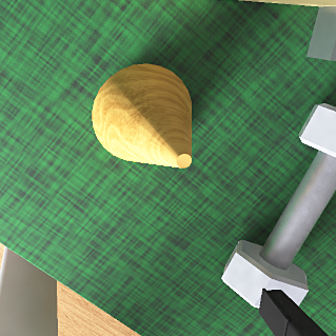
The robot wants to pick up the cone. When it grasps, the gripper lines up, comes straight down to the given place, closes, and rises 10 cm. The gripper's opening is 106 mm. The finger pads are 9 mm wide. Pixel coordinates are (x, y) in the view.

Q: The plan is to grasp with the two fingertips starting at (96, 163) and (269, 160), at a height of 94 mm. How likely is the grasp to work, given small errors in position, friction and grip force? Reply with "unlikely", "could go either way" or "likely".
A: could go either way
